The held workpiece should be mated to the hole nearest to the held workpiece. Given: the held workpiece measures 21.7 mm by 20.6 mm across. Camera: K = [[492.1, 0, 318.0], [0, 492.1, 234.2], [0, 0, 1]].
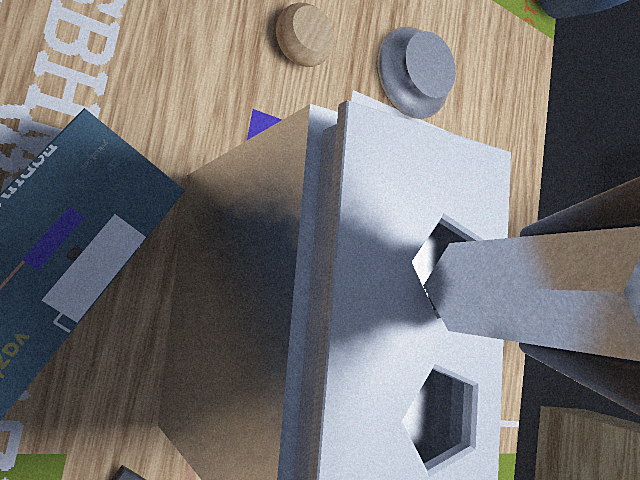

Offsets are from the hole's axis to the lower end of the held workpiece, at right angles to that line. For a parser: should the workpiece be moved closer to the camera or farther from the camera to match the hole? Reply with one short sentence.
It should be moved farther from the camera.

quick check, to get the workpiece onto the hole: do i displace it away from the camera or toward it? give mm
away from the camera, 3.5 mm

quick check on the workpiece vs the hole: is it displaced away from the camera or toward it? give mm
toward the camera, 3.5 mm

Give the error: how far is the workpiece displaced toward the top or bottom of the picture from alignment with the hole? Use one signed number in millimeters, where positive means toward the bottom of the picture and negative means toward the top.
+5.2 mm

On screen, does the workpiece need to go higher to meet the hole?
Yes

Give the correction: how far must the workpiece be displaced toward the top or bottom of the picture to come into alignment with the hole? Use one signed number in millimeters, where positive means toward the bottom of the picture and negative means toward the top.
-5.2 mm

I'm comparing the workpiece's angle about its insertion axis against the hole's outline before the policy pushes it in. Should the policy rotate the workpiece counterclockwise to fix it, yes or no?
No.

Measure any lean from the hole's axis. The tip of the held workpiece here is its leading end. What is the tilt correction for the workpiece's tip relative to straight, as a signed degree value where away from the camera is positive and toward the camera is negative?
-6°
